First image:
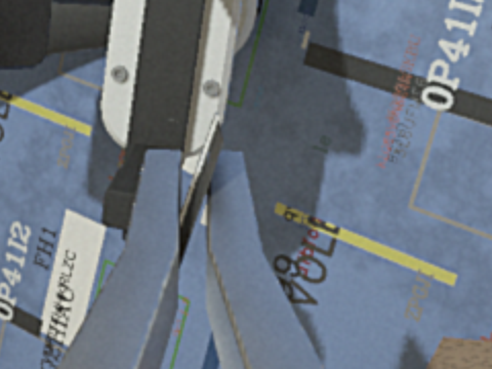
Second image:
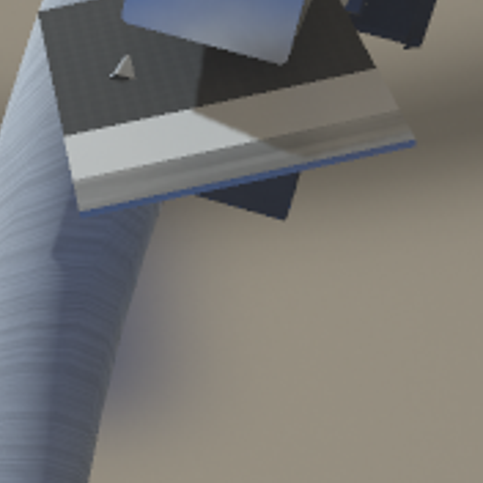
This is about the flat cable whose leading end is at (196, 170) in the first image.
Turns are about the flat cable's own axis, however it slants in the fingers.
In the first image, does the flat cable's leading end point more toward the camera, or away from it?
Away

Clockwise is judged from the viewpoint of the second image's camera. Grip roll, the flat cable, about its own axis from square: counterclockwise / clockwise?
Counterclockwise
